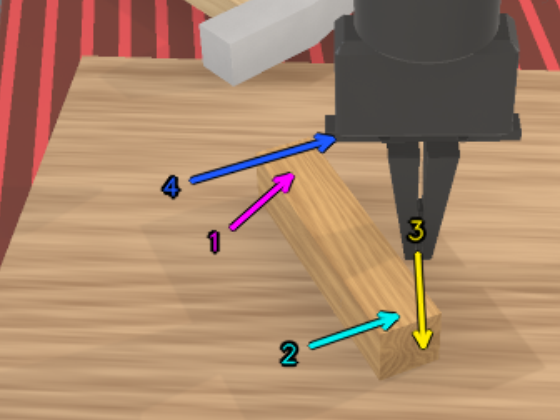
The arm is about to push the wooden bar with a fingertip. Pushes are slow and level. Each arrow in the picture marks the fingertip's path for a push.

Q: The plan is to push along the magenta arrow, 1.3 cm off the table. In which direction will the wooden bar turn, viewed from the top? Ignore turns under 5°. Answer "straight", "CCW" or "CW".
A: CW
